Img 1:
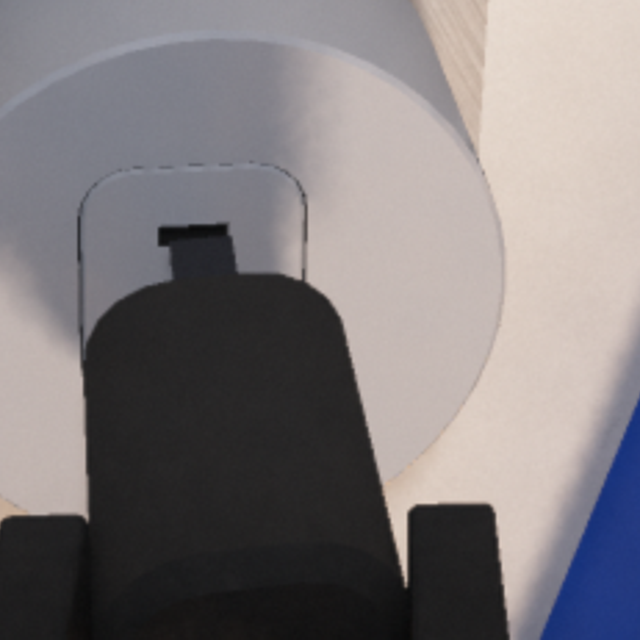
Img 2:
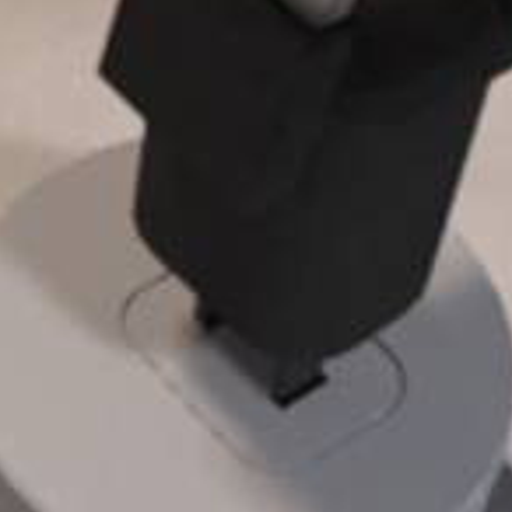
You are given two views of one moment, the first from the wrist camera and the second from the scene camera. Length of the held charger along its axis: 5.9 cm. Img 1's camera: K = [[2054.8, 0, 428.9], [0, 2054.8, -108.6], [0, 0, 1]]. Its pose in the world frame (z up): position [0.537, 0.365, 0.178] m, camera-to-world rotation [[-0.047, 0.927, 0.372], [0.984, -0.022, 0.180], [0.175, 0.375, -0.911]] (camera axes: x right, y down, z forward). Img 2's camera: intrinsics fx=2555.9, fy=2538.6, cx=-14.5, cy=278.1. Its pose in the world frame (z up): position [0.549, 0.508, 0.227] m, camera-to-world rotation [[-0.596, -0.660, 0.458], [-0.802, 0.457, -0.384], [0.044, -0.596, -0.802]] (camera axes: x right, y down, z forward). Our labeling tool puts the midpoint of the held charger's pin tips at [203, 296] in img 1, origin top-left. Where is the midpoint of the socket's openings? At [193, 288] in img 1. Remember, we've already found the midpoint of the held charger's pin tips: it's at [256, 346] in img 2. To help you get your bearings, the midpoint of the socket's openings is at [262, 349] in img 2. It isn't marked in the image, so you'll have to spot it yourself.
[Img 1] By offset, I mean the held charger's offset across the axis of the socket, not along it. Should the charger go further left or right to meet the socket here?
left
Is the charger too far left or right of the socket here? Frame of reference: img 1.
right
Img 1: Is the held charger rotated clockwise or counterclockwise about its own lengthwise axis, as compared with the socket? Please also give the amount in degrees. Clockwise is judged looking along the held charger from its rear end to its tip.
counterclockwise, 3°
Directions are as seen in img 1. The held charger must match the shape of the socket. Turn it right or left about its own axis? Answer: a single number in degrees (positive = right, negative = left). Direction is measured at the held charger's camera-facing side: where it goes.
3
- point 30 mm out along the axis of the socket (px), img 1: [216, 473]
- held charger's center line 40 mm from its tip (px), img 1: [238, 557]
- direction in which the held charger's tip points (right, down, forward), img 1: [-0.17, -0.37, 0.91]
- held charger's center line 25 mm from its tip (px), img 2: [287, 206]
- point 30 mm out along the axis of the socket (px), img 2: [301, 180]
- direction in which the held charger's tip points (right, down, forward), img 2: [-0.04, 0.60, 0.80]
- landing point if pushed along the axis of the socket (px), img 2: [254, 351]
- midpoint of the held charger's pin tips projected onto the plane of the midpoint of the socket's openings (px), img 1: [202, 290]
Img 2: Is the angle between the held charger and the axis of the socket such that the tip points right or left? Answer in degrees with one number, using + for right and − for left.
0
